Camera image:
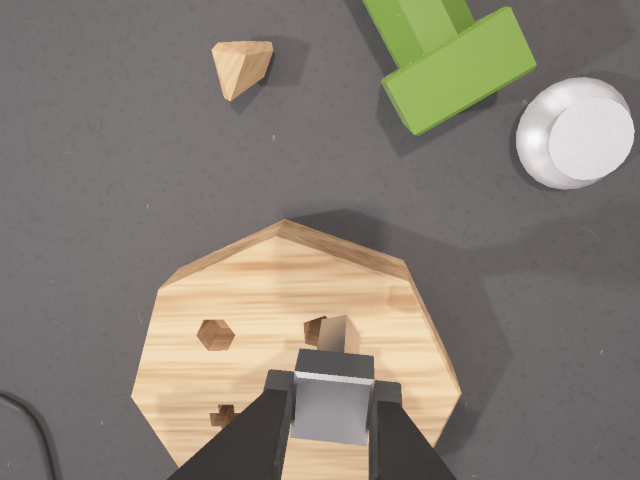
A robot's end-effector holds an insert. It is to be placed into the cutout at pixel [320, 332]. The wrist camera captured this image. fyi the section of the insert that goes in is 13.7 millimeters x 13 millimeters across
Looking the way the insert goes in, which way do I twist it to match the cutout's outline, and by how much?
Counterclockwise, 7.8°
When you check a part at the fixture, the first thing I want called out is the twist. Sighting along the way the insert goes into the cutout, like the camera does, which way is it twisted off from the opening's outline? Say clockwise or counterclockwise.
clockwise
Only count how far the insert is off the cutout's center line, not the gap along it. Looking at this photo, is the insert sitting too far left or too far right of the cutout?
It's sitting too far right.
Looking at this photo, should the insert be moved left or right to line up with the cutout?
It should be moved left.
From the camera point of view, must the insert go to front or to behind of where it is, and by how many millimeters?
To behind, 12.6 mm
